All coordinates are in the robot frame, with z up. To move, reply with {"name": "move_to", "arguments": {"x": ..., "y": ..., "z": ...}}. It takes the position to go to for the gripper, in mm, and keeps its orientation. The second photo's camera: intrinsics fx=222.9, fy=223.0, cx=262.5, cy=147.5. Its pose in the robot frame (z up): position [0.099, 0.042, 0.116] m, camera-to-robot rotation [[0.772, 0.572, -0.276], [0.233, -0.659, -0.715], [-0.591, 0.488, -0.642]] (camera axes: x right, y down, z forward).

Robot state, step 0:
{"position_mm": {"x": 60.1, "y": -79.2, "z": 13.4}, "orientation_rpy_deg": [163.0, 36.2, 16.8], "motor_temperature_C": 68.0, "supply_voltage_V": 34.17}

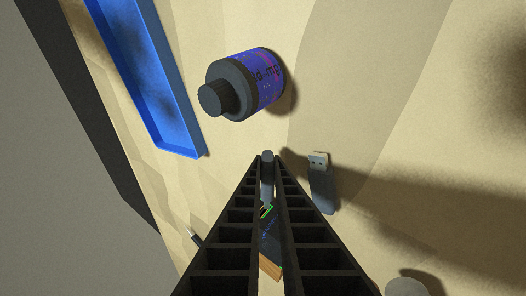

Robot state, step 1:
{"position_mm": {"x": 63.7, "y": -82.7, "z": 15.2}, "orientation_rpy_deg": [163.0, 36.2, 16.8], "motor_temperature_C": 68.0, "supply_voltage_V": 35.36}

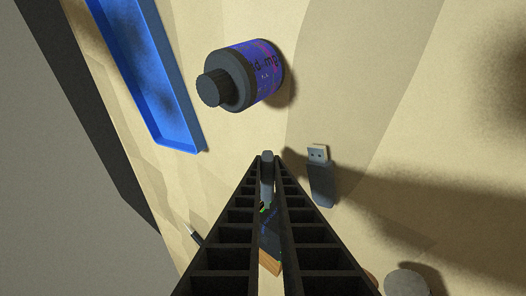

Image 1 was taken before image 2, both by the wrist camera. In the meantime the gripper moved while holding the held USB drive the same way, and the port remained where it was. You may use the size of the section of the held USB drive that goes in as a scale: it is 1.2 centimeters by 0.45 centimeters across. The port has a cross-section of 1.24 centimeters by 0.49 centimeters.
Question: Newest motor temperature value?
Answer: 68.0 C

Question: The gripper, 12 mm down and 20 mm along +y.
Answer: {"name": "move_to", "arguments": {"x": 63.7, "y": -62.7, "z": 3.2}}
